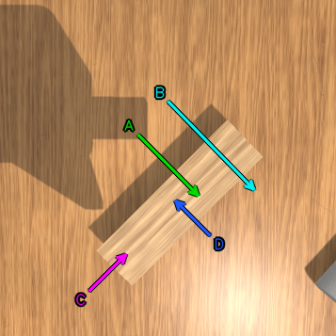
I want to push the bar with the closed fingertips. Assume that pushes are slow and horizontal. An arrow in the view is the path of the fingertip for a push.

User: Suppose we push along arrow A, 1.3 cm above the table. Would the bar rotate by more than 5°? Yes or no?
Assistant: Yes
